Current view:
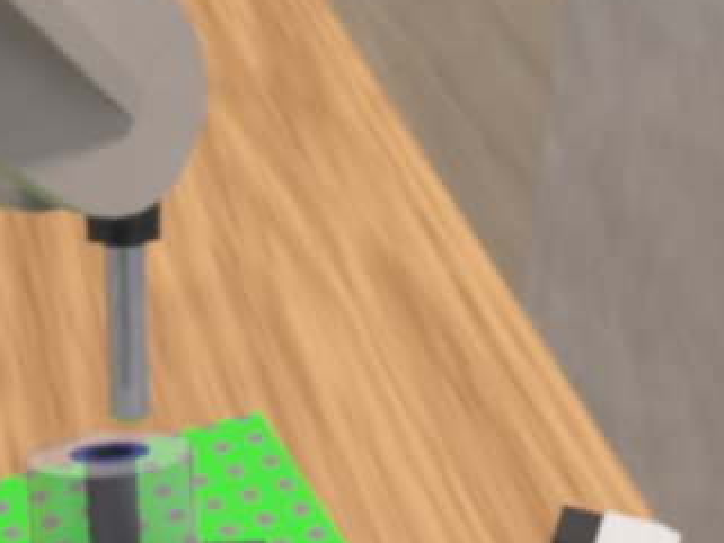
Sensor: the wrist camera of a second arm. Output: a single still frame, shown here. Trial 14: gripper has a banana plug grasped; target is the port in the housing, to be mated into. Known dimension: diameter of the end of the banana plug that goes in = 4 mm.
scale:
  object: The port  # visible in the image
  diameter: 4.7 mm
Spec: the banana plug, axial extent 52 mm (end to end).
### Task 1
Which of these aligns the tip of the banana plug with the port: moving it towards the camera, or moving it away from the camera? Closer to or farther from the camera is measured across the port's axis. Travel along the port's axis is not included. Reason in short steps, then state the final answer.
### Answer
Leading end at (129, 419), port at (109, 452)
Gap along the axis ≈ 0.1 mm
Pushed straight in, it lands at (129, 420)
Its miss has a component of 30.7 px away from the camera
Scale that way ≈ 2.66 px/mm
Offset = 30.7 / 2.66 = 11.5 mm
Answer: towards
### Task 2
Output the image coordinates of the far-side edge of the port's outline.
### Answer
(109, 446)
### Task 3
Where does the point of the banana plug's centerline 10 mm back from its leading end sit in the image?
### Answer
(126, 319)
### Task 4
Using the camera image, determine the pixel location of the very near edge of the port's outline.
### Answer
(109, 459)
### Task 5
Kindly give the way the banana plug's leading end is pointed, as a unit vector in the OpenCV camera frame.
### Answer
[0.00, 0.98, 0.20]
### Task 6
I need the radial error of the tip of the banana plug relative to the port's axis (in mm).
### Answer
11.7
